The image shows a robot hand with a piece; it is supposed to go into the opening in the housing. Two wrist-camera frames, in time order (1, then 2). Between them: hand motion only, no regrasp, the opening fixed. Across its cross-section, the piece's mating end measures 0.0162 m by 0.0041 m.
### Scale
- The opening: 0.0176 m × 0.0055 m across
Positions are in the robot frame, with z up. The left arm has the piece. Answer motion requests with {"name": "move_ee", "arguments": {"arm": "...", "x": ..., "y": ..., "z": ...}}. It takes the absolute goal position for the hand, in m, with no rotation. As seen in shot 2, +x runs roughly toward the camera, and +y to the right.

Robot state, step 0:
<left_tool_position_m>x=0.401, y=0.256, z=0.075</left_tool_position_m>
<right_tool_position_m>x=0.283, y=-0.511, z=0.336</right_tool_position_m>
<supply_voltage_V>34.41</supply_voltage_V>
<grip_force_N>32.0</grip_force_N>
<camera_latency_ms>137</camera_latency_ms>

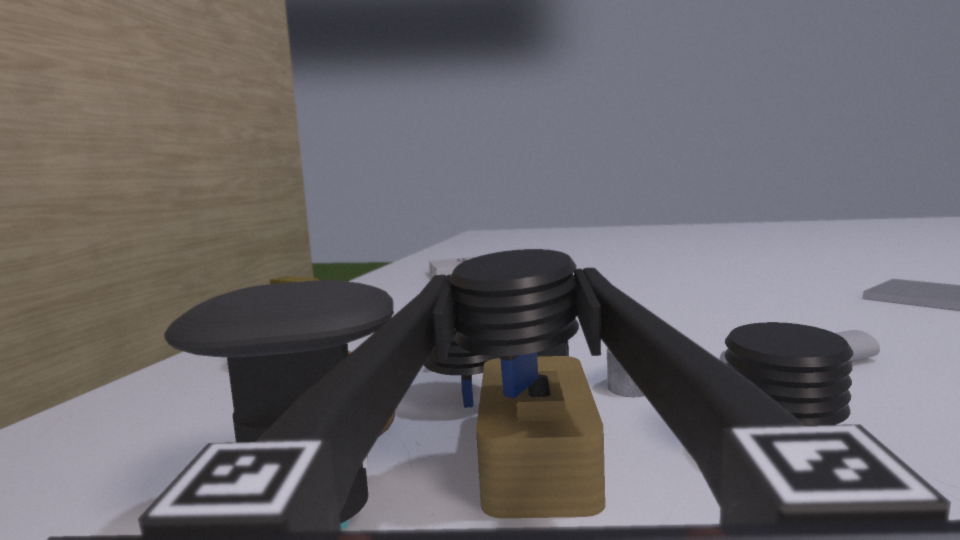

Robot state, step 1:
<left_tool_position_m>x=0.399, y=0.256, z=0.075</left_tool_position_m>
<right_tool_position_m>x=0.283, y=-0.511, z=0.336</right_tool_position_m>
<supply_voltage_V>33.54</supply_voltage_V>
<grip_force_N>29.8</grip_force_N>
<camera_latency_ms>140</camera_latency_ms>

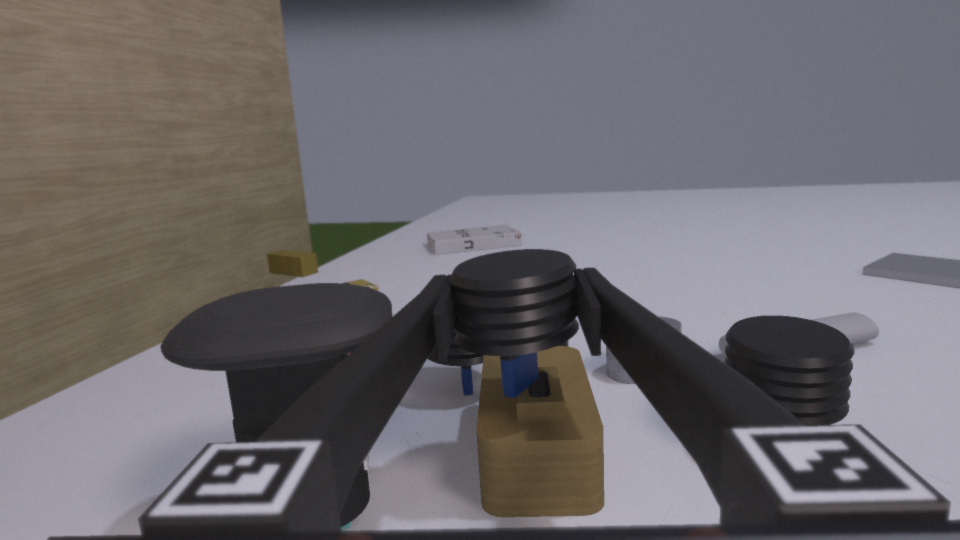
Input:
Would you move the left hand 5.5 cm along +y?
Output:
{"name": "move_ee", "arguments": {"arm": "left", "x": 0.399, "y": 0.311, "z": 0.075}}
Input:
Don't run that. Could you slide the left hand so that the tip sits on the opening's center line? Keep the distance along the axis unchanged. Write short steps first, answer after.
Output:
Now at x=0.399, y=0.256, z=0.075
Move by x=-0.003, y=0.005, z=0.000
x: 0.399 - 0.003 = 0.396
y: 0.256 + 0.005 = 0.261
z: 0.075 + 0.000 = 0.075
Final answer: {"name": "move_ee", "arguments": {"arm": "left", "x": 0.396, "y": 0.261, "z": 0.075}}
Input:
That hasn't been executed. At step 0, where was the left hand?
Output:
x=0.401, y=0.256, z=0.075
